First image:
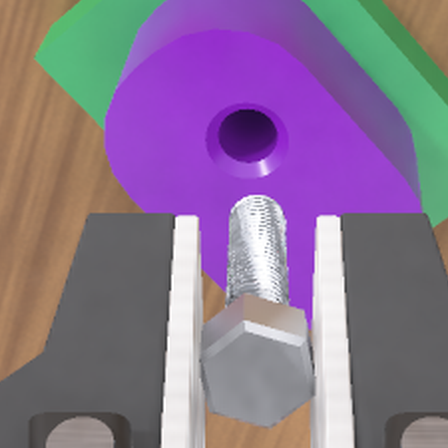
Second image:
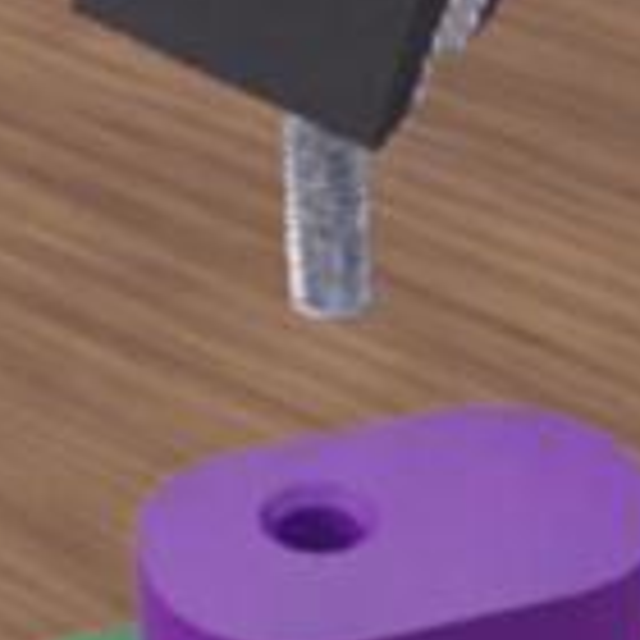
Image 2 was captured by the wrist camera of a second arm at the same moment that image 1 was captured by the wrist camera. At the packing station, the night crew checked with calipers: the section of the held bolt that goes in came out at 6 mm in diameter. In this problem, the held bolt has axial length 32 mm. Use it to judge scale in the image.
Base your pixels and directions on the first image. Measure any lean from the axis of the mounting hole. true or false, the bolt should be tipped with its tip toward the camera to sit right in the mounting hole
true
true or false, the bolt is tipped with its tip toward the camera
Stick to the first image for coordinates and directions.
false
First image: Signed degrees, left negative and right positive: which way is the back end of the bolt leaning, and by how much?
+2.6°
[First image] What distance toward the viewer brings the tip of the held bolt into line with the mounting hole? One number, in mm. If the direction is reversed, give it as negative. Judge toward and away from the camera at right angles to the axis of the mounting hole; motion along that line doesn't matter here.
-0.3
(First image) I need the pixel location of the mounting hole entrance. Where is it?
(247, 141)
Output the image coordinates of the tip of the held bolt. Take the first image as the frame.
(257, 219)
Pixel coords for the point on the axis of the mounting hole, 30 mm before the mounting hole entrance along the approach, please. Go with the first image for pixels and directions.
(228, 272)
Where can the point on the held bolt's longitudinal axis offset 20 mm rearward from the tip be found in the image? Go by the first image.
(257, 310)
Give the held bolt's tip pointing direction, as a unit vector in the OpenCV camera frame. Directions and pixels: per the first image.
[0.00, -0.39, 0.92]
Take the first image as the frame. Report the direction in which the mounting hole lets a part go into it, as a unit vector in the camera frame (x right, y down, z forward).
[0.05, -0.46, 0.89]
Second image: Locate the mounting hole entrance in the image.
(318, 517)
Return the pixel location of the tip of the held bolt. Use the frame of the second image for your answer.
(330, 301)
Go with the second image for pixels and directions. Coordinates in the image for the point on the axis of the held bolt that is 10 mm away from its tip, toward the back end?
(325, 183)
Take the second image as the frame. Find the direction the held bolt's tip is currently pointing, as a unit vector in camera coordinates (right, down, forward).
[0.04, 0.86, 0.51]
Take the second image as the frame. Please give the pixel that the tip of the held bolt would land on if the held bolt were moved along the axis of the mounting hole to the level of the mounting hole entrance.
(327, 502)
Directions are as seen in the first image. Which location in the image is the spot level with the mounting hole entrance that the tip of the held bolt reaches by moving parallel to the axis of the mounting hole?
(266, 141)
